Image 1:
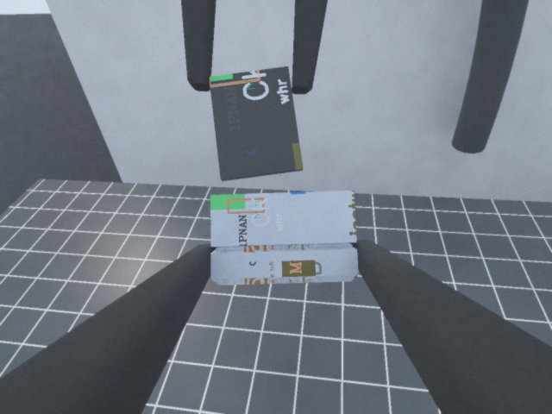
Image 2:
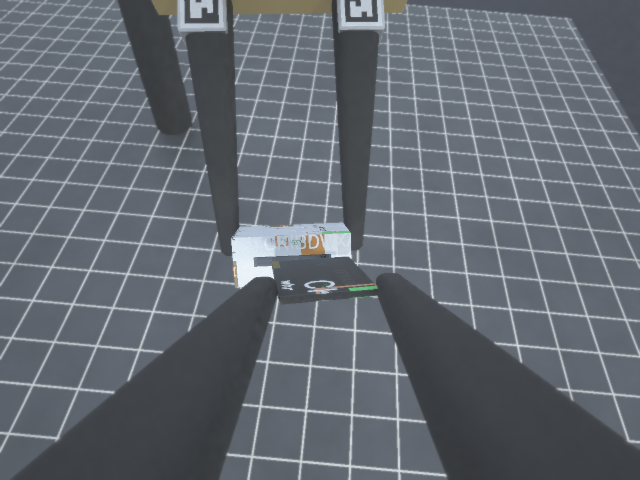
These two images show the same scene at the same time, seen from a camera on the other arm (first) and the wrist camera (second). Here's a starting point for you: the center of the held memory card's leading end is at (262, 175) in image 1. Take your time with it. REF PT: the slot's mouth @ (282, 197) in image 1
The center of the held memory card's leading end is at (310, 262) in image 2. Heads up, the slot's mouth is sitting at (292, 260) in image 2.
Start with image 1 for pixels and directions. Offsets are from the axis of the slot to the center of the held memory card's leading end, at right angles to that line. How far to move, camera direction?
0.7 mm away from the camera.

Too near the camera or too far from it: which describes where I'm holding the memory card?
Too near the camera.

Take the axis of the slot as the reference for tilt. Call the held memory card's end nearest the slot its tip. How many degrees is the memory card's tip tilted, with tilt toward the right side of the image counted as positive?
6°

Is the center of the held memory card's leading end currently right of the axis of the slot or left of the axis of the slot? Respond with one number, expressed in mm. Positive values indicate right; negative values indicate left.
-5.6
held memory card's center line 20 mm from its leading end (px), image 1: (253, 110)
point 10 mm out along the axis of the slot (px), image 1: (281, 164)
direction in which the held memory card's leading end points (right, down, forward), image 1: [0.13, 0.98, -0.13]
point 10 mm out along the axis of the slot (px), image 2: (292, 268)
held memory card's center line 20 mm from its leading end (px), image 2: (321, 281)
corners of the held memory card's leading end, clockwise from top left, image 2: (271, 261), (348, 256), (348, 262), (271, 268)
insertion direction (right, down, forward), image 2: [-0.07, -0.21, 0.98]
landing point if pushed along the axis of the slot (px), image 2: (309, 257)
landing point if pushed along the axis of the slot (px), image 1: (262, 197)

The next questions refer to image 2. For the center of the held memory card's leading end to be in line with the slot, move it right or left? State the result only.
left

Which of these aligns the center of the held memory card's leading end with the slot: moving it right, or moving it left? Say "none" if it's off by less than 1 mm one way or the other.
left
